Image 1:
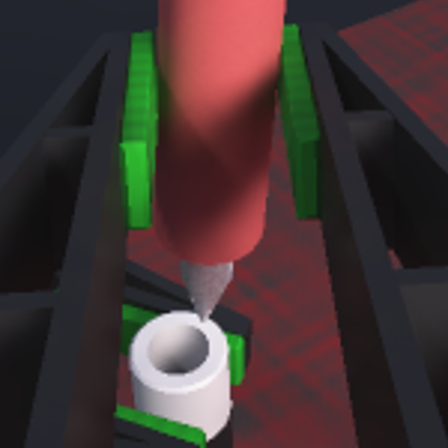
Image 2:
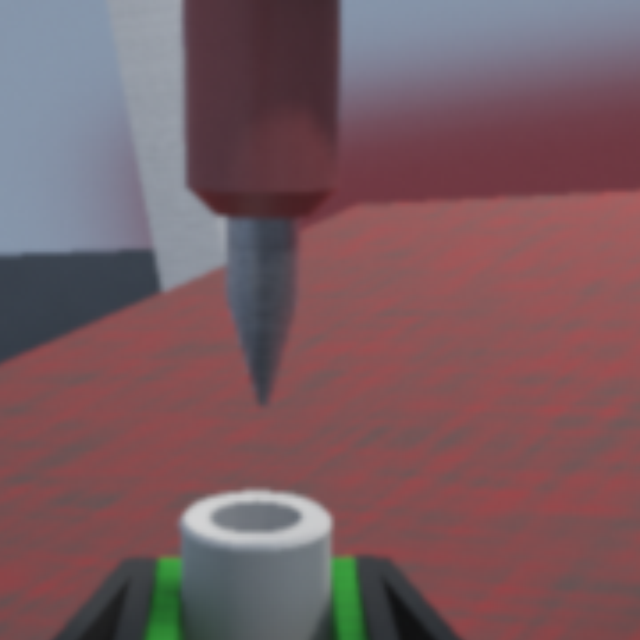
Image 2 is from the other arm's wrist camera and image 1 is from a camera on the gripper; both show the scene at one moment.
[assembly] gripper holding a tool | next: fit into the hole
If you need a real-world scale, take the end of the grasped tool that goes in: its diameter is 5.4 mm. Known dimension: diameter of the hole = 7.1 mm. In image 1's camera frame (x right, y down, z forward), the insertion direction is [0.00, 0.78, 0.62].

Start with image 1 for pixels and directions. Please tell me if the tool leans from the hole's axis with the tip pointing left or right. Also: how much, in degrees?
4° left
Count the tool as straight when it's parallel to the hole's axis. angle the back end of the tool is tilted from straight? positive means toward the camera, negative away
+2°
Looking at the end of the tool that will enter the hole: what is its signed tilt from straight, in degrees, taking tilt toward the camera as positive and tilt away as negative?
-2°
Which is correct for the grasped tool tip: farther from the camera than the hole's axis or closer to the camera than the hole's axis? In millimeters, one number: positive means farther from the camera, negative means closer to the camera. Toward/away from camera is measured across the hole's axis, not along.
-2.1
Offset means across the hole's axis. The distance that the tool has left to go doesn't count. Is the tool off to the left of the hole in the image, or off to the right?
It's off to the right.
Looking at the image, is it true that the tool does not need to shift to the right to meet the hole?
Yes
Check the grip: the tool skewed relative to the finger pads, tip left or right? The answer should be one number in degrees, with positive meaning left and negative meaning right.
4
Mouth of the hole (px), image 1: [178, 349]
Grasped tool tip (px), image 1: [203, 319]
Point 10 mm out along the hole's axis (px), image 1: [173, 292]
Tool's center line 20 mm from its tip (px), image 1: [210, 196]
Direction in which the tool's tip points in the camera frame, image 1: [-0.08, 0.77, 0.64]
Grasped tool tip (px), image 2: [263, 406]
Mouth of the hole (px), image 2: [255, 516]
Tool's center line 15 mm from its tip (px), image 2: [262, 202]
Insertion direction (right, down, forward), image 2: [-0.01, 0.93, 0.37]
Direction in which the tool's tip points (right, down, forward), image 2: [-0.01, 0.96, 0.29]
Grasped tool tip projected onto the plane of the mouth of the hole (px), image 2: [263, 500]
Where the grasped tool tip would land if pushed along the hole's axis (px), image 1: [206, 361]
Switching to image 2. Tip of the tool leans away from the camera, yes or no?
No
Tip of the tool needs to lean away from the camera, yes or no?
Yes
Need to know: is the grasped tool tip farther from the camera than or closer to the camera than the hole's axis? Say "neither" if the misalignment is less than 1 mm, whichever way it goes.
Farther
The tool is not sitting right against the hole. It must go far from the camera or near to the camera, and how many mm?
Near to the camera, by 3.6 mm.
